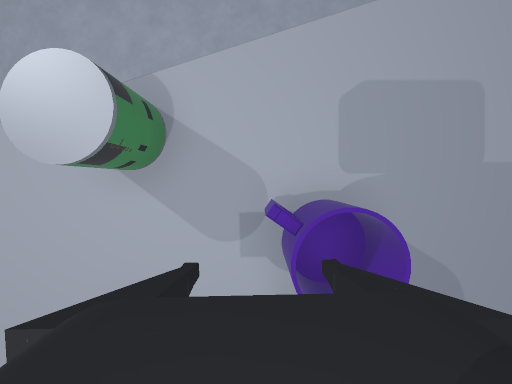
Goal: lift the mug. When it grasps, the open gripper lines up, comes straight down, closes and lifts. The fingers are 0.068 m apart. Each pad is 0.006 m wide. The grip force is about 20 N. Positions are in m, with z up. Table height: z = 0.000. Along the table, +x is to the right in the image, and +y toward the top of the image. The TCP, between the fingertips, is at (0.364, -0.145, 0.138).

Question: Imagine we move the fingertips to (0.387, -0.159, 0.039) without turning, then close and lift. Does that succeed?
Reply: Yes.
